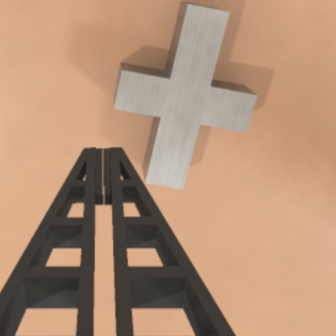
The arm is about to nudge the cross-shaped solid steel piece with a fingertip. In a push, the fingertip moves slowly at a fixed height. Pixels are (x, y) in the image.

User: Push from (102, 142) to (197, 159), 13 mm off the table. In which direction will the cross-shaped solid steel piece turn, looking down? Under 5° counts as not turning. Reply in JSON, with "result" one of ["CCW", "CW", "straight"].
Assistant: {"result": "CCW"}
